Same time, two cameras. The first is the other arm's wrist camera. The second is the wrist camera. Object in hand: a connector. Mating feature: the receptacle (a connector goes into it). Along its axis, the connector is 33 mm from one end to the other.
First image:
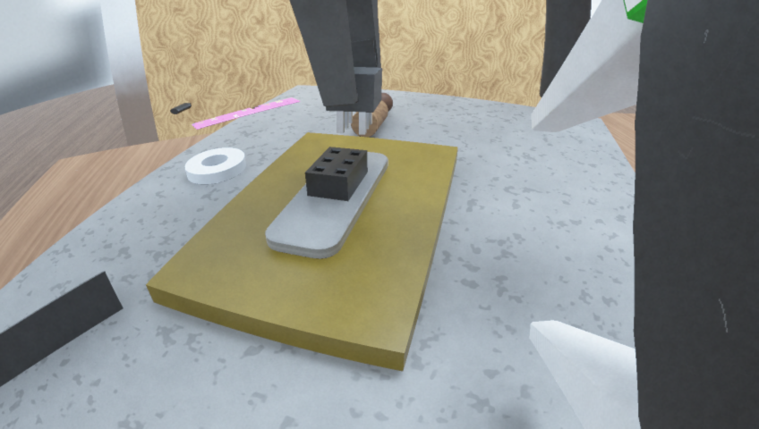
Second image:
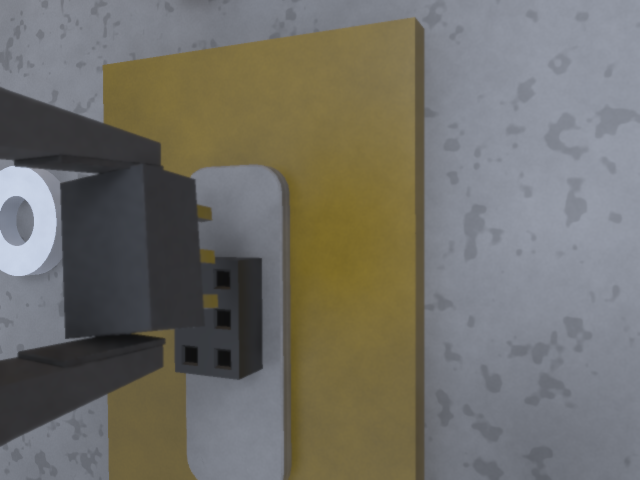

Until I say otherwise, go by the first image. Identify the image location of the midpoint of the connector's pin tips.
(355, 127)
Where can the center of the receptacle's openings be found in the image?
(337, 160)
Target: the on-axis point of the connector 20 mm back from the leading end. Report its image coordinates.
(355, 93)
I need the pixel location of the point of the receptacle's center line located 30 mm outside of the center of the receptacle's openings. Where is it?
(334, 108)
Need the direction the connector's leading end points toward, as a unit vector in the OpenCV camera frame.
[-0.03, 0.89, 0.45]
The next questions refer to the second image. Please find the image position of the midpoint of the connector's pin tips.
(191, 260)
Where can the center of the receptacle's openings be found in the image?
(205, 317)
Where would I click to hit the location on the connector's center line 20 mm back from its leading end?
(142, 256)
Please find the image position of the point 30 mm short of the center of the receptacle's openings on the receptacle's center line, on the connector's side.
(136, 335)
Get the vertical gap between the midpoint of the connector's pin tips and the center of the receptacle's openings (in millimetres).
13.0
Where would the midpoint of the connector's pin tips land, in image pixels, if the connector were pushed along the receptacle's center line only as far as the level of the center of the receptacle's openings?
(217, 257)
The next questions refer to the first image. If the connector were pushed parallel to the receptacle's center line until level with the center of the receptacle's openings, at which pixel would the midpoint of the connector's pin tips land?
(355, 148)
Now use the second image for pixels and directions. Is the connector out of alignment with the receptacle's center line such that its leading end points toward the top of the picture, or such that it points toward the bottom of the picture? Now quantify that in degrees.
6° down
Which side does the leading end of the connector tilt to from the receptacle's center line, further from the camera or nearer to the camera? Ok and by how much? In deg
1° further
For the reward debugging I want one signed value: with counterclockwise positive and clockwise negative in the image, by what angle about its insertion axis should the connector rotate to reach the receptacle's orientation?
-8°
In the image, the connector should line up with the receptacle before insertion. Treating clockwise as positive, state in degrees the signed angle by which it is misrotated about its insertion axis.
-8°
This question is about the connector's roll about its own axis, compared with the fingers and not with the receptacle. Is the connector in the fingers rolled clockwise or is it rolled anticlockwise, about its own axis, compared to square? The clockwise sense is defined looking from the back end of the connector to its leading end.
Anticlockwise
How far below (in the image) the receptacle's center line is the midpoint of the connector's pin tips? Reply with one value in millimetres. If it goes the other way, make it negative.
-17.1
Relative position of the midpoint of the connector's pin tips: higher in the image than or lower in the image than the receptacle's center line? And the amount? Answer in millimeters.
17.1 mm higher
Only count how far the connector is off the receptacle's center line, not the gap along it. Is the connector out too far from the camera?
No
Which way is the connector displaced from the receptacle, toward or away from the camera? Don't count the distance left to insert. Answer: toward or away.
toward
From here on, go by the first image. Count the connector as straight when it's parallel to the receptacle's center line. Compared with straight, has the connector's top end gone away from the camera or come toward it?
Away
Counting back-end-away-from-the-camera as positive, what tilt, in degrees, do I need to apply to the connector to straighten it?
-6 degrees
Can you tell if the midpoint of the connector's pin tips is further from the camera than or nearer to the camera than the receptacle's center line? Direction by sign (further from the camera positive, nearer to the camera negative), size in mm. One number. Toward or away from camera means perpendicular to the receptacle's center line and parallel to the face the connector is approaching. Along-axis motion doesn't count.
15.6
